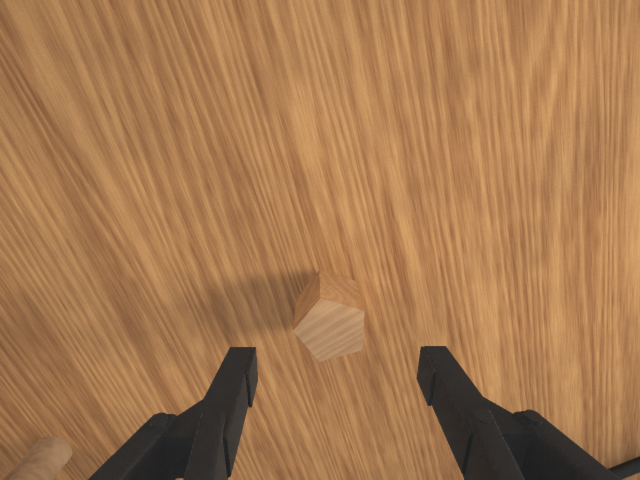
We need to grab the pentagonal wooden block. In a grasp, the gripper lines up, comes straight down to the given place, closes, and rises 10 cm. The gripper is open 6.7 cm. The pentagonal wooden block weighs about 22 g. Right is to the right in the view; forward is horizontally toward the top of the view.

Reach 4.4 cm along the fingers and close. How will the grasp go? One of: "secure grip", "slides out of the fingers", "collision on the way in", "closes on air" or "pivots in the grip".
secure grip
